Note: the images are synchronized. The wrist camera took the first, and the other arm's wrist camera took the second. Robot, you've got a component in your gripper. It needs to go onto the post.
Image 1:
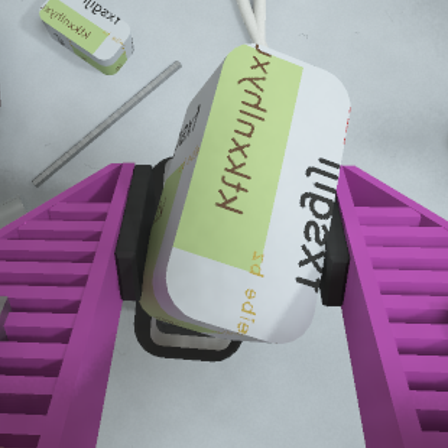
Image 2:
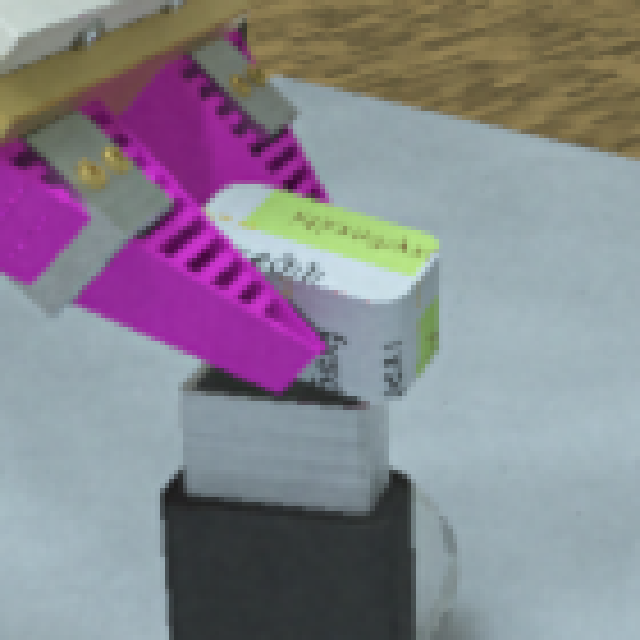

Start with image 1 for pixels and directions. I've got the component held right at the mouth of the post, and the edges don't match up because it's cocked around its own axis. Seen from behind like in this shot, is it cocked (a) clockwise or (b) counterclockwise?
a

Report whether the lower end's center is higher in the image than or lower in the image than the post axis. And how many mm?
Higher, 5.3 mm

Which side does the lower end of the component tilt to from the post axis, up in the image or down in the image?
Down

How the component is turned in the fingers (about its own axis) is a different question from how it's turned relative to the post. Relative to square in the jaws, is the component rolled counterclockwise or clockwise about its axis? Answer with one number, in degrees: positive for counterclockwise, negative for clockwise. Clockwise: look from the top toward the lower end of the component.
-14

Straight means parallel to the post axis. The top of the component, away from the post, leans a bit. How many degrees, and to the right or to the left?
15° to the right

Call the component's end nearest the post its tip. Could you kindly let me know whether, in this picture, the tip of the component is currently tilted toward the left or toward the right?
The tip is tilted toward the left.
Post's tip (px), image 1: (196, 250)
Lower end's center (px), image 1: (219, 208)
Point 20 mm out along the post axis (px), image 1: (200, 241)
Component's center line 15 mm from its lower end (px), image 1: (260, 185)
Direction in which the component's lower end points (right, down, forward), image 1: [-0.27, 0.30, 0.92]
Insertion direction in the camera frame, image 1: [-0.01, 0.25, 0.97]
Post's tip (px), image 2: (283, 384)
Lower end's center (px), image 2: (313, 340)
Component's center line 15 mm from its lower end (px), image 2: (311, 251)
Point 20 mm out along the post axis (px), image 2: (278, 251)
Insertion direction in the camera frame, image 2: [-0.01, 0.93, 0.36]
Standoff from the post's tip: 8.4 mm
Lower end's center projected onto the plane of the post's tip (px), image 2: (315, 395)
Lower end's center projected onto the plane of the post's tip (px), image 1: (216, 214)

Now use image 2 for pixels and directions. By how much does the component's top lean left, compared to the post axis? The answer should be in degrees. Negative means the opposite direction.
0

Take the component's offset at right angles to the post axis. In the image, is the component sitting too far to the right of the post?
Yes
